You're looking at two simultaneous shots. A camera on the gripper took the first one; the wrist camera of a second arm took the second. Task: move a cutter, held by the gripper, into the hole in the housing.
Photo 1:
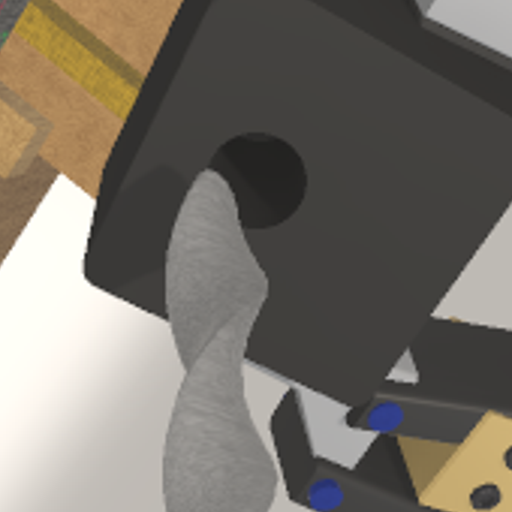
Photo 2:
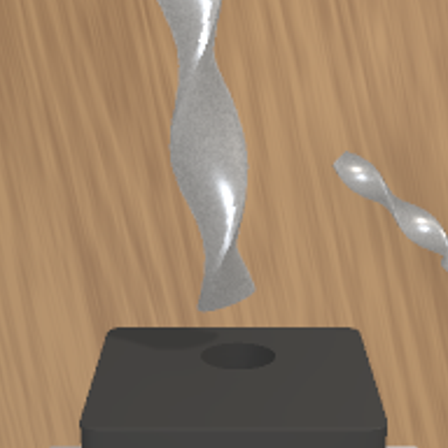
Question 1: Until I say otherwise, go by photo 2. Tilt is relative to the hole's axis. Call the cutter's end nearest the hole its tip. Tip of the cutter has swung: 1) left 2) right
2
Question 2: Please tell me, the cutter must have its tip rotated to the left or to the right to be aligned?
To the left.
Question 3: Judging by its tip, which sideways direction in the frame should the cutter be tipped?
Left
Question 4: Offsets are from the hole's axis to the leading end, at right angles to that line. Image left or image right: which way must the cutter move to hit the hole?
Image right
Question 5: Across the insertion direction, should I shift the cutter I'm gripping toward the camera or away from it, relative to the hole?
I should shift it toward the camera.
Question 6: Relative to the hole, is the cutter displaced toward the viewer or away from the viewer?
Away from the viewer
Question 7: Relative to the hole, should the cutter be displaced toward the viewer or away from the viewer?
Toward the viewer
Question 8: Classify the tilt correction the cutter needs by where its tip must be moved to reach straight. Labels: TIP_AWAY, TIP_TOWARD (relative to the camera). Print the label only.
TIP_TOWARD
